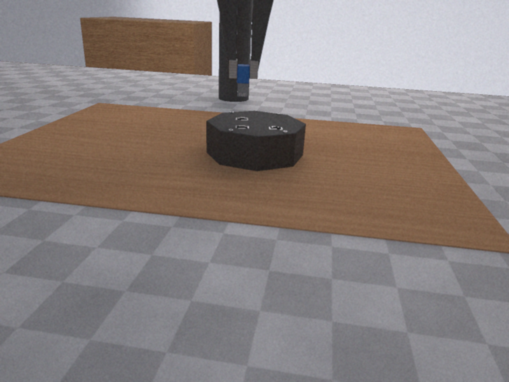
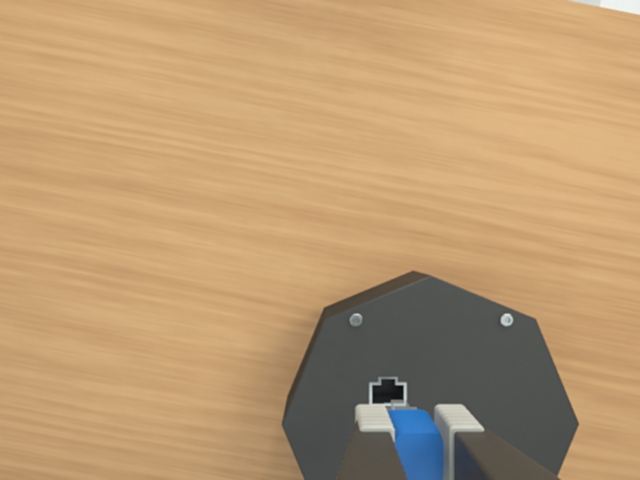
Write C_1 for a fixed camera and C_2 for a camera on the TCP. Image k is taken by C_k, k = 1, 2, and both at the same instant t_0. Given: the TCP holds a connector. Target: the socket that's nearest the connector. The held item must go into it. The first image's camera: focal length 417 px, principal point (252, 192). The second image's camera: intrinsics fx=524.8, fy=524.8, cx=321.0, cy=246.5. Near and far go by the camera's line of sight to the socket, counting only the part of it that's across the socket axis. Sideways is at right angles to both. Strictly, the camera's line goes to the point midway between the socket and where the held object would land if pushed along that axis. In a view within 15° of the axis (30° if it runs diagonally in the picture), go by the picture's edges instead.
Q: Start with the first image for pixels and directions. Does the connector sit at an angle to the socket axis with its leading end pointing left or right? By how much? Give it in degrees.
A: left, 0.5°
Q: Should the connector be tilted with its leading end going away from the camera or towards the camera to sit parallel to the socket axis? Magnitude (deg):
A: towards, 0.2°
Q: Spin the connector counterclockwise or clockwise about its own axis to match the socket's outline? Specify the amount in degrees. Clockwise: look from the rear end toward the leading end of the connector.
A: 0.0°
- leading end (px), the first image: (242, 96)
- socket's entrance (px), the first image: (241, 118)
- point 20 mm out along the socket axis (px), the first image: (242, 101)
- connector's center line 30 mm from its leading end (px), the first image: (243, 68)
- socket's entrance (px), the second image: (388, 394)
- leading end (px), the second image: (398, 416)
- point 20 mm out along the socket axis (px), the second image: (395, 411)
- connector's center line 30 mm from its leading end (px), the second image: (416, 453)
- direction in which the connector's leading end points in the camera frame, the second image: [-0.02, -0.01, 1.00]
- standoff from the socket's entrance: 25.9 mm
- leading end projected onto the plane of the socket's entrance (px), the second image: (387, 394)
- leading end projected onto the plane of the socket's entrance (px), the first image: (241, 118)
